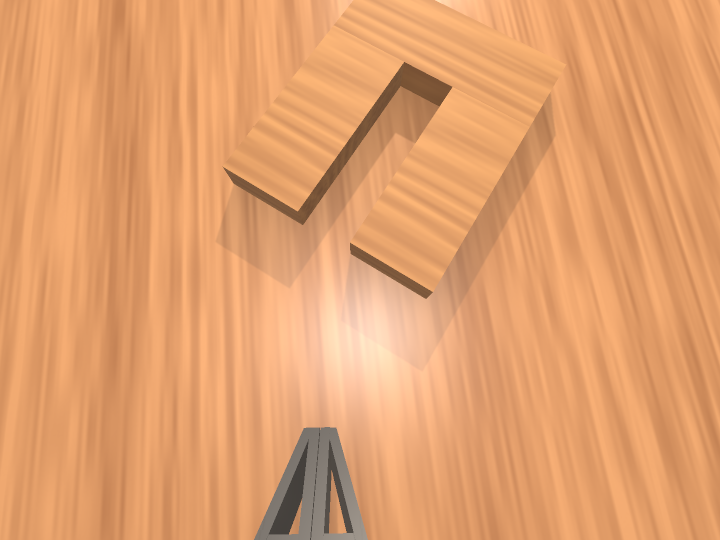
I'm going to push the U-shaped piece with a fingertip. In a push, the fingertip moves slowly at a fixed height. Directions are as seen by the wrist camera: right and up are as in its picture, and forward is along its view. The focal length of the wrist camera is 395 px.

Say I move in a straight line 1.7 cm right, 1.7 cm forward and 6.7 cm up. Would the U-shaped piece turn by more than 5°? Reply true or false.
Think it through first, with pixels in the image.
The push goes from (321, 443) to (380, 209).
In the image, it goes mostly up.
The center of mass is at (403, 118).
The push's line passes through the center of mass.
Pushing up, through the center of mass, slides it with almost no turn.
Answer: false

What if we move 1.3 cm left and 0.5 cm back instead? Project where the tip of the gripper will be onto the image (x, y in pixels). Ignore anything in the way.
(271, 452)

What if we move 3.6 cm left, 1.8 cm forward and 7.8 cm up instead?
(216, 176)
